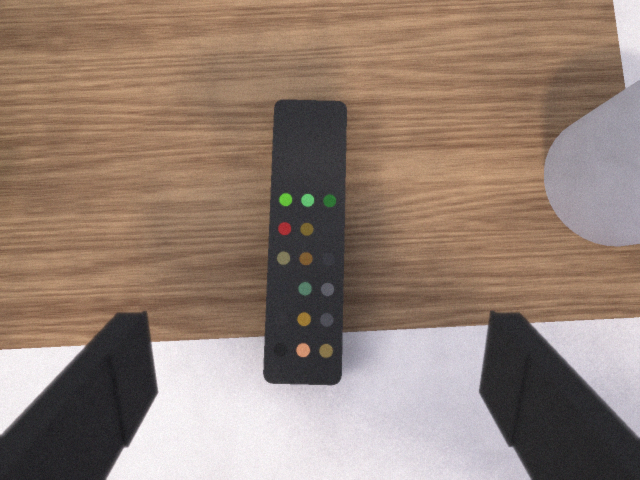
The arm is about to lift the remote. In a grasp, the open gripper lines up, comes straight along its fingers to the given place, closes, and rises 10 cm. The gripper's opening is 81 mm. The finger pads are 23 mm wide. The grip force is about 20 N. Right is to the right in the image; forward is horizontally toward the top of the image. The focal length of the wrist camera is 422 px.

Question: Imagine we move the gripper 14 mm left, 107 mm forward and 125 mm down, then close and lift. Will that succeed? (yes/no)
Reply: yes
